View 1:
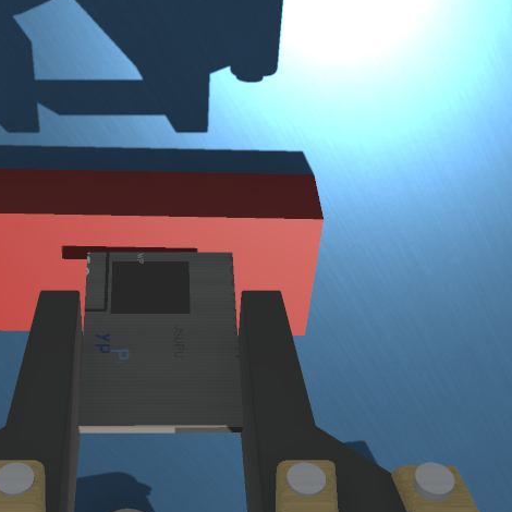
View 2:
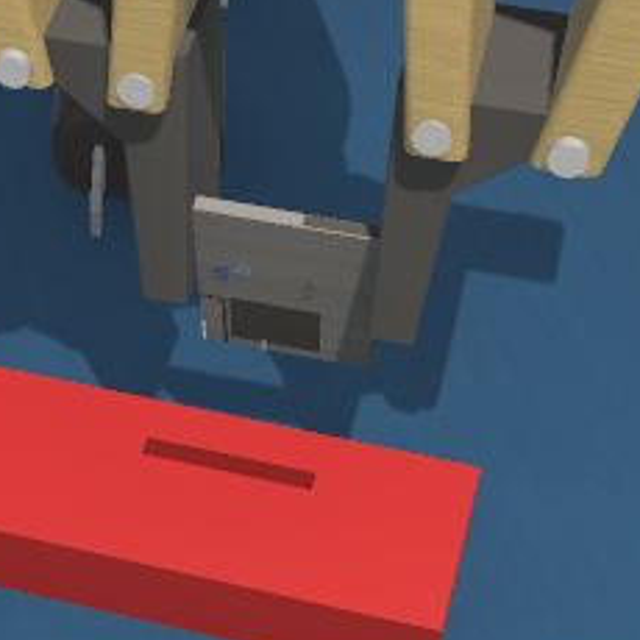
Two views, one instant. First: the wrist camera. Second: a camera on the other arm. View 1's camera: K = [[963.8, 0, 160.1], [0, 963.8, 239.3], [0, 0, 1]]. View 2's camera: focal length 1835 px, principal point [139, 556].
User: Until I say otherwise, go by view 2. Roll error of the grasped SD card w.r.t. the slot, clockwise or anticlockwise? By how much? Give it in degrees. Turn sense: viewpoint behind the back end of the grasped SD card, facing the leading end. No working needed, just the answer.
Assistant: Anticlockwise, 1°
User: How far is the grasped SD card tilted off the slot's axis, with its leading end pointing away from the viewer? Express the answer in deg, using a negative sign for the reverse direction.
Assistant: +13
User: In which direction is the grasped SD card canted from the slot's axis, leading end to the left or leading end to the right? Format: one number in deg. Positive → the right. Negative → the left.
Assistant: +2
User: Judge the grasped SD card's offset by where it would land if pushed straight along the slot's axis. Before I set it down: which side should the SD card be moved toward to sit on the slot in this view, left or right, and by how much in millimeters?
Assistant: Left, 7.7 millimeters
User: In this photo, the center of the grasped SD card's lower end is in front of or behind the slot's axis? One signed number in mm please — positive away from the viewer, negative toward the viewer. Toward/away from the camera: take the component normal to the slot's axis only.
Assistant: +10.0
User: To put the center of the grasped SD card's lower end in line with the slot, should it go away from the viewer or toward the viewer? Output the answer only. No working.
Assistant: Toward
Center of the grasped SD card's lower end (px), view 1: [160, 255]
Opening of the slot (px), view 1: [129, 253]
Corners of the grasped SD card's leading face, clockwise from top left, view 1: [87, 251], [232, 251], [231, 258], [88, 259]
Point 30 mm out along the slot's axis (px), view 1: [125, 373]
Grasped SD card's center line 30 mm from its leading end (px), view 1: [160, 417]
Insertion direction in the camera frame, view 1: [0.00, -0.63, 0.78]
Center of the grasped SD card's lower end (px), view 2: [288, 347]
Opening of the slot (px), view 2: [228, 463]
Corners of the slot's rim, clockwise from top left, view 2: [147, 437], [316, 473], [311, 490], [141, 453]
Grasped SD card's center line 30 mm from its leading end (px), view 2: [287, 226]
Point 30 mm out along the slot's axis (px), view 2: [232, 317]
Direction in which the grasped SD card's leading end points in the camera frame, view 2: [0.08, 0.40, 0.91]
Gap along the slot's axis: 14.0 mm
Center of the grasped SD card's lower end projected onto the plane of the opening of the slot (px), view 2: [284, 412]
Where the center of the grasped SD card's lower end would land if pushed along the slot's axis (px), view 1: [160, 204]
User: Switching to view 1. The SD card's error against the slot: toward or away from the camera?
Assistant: Toward
